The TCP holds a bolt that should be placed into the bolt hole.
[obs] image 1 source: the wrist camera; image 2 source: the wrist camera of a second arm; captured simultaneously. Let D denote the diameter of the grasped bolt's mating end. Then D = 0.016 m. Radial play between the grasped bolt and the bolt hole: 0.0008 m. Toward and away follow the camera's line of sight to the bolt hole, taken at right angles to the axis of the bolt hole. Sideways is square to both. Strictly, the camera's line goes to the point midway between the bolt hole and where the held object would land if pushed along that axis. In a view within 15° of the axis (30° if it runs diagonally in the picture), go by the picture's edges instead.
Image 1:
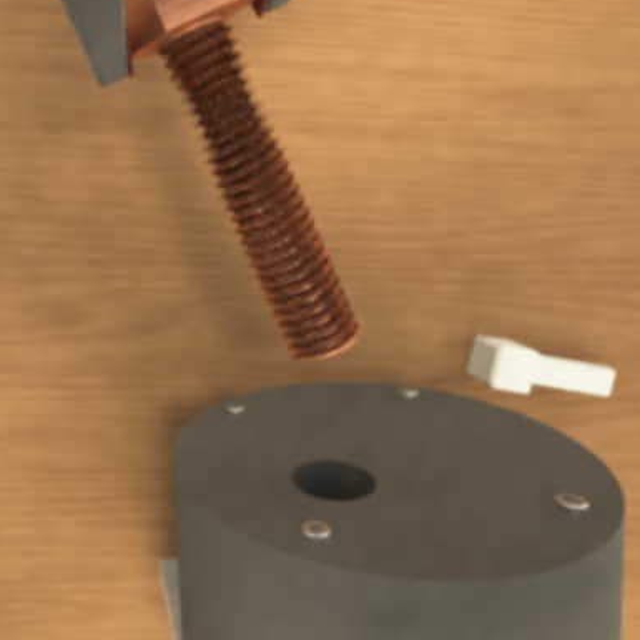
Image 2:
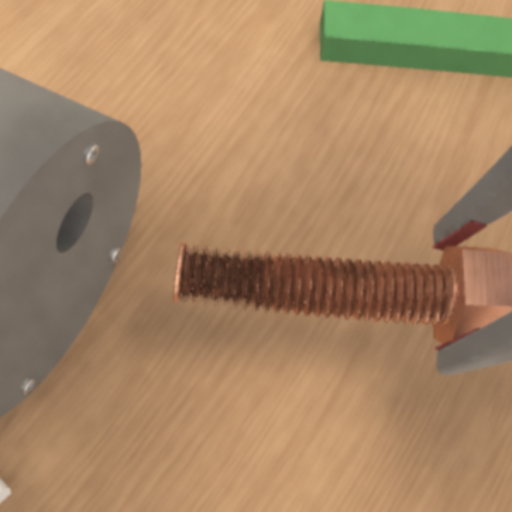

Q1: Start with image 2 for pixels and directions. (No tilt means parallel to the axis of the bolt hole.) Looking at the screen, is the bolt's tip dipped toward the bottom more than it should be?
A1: Yes

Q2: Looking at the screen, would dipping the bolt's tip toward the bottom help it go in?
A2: No

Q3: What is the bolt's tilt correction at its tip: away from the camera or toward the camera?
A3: The tip needs 8.3° away from the camera.

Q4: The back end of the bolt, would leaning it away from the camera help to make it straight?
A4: No
